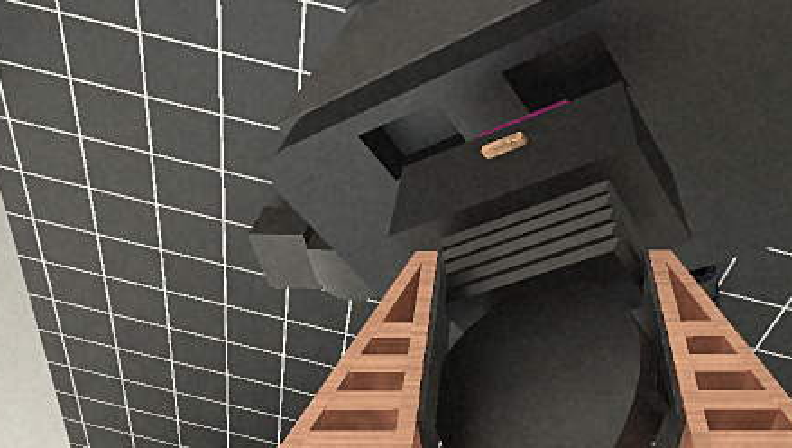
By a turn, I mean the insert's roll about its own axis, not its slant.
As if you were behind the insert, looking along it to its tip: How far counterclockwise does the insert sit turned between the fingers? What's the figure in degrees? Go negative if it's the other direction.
27
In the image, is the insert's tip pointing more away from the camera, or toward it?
Away
